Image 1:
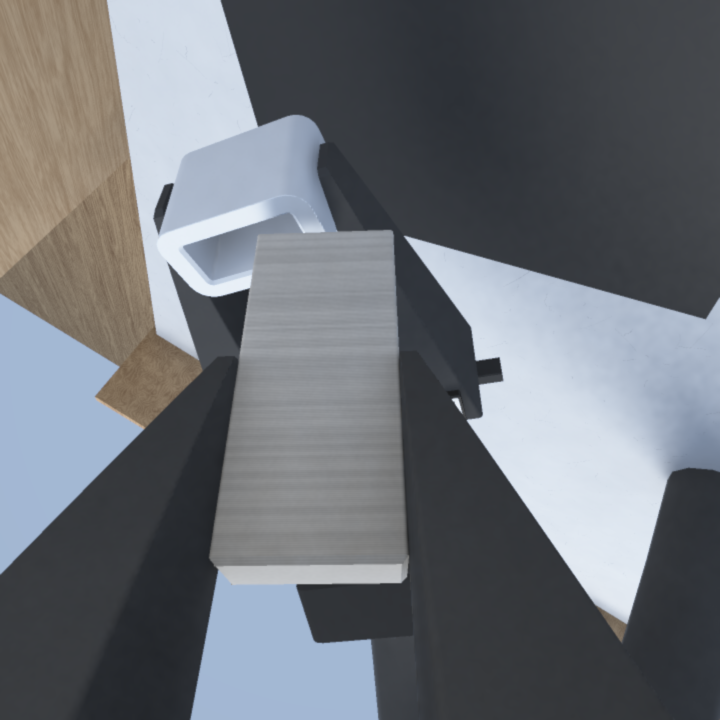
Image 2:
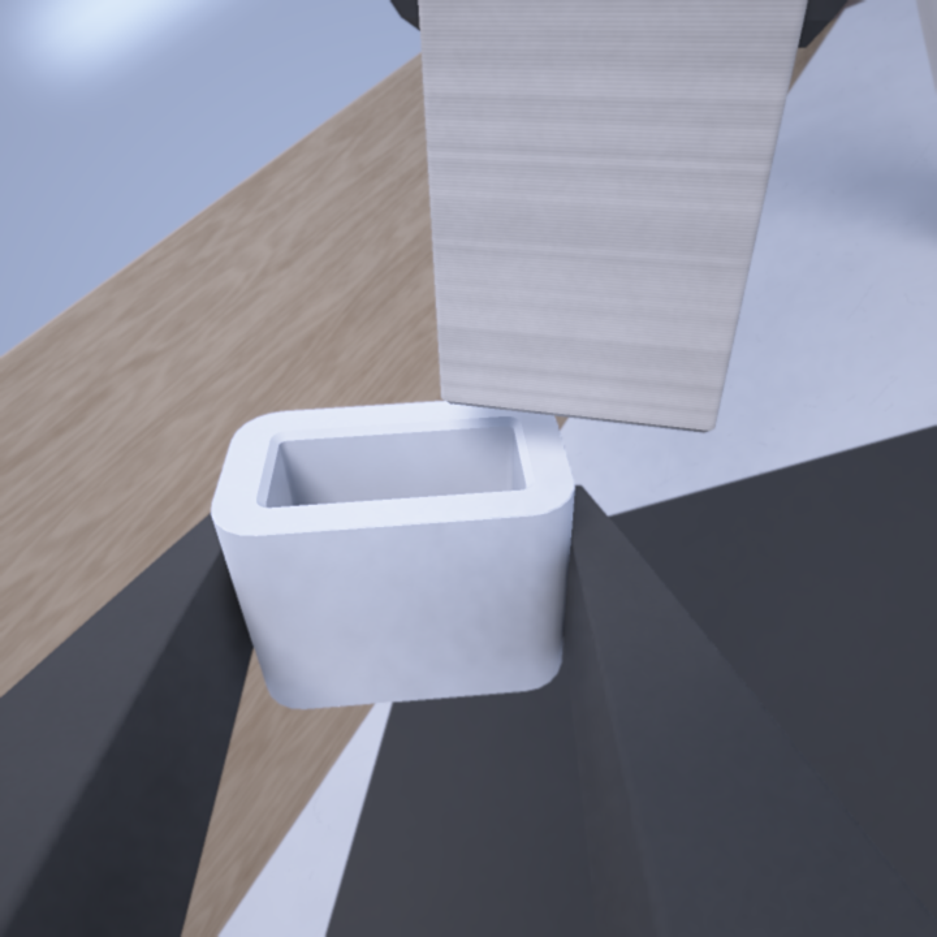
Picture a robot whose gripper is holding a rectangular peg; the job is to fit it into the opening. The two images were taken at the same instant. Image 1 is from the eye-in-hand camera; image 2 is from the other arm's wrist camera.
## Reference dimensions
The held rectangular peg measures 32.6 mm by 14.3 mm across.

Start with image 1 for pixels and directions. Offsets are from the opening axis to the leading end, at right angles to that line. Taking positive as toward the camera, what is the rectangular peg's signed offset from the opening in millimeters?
+12 mm
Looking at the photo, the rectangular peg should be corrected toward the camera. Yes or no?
No
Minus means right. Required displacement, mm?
20 mm
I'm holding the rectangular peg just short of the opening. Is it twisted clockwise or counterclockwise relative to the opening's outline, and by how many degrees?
Clockwise, 18 degrees.
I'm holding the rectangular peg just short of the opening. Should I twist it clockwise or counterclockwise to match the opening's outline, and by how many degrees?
Counterclockwise, 18 degrees.
